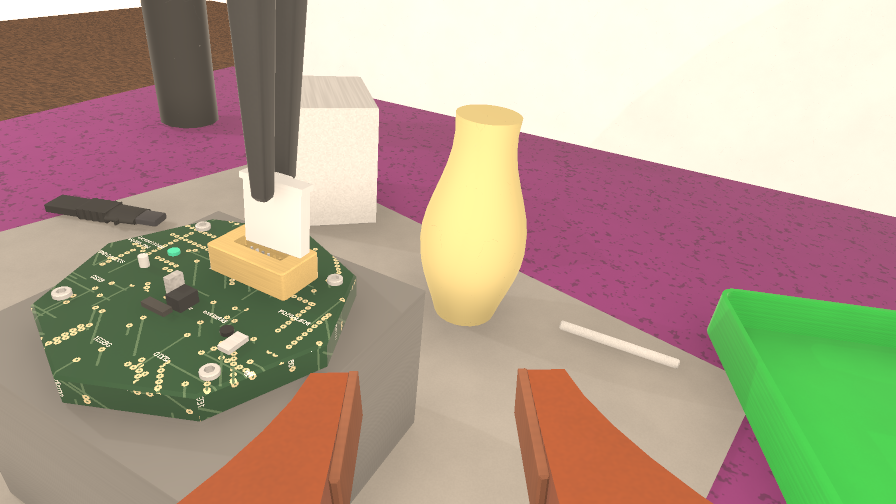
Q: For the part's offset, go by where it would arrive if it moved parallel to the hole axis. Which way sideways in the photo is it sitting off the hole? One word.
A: right
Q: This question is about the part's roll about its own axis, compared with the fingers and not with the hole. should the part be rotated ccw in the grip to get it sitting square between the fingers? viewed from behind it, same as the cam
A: yes
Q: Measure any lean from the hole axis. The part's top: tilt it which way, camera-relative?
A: Toward the camera.
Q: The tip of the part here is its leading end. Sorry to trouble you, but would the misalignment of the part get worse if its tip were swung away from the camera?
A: No
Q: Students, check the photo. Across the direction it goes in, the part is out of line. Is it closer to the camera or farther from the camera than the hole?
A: Closer
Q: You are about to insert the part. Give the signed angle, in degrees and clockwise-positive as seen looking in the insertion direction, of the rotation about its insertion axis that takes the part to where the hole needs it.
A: +5°
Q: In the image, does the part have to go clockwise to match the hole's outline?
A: Yes.
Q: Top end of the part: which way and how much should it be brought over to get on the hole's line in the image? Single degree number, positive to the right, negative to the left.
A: -3°
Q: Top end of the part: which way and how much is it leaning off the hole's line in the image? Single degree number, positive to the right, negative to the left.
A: 3°
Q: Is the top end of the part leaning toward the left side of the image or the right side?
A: Right side
